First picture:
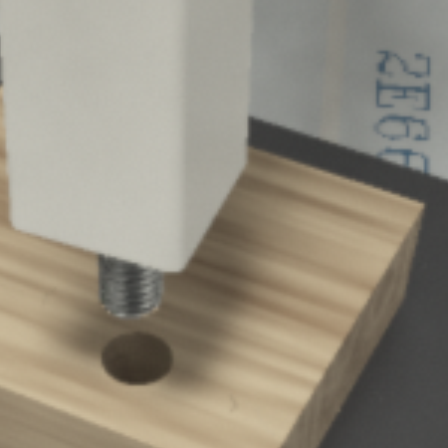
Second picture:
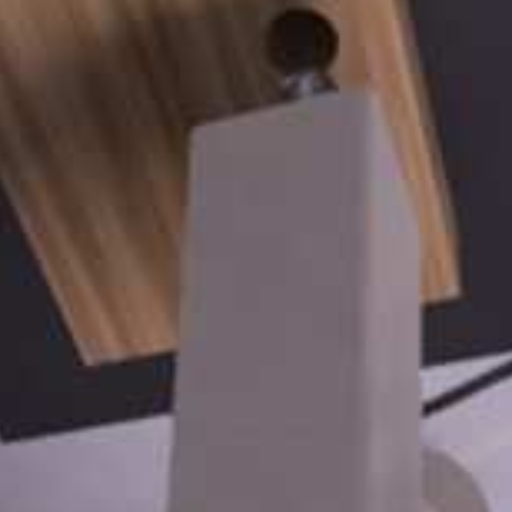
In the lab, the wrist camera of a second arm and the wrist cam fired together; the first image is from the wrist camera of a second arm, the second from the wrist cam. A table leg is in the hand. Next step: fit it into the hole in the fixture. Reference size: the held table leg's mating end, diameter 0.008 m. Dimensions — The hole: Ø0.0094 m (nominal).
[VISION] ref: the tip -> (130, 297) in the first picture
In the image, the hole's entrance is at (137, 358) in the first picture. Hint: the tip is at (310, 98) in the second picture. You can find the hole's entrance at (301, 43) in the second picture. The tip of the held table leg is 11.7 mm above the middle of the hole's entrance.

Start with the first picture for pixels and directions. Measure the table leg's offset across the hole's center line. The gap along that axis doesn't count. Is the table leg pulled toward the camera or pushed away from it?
pulled

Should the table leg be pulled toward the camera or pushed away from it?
pushed

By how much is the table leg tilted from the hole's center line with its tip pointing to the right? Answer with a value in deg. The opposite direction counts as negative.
1

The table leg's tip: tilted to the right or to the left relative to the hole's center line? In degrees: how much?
1 deg right

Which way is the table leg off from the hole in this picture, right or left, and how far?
Left, 1 mm

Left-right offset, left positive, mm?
1 mm

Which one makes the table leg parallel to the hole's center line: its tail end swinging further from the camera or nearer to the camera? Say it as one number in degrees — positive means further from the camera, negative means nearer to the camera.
-1

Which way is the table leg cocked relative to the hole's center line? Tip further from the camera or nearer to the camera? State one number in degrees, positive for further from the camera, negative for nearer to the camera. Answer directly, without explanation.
-1
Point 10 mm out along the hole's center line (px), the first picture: (138, 303)
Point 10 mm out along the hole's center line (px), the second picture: (300, 88)
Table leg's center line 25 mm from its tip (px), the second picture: (307, 232)
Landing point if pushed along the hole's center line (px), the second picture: (311, 46)
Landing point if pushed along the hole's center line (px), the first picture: (128, 363)
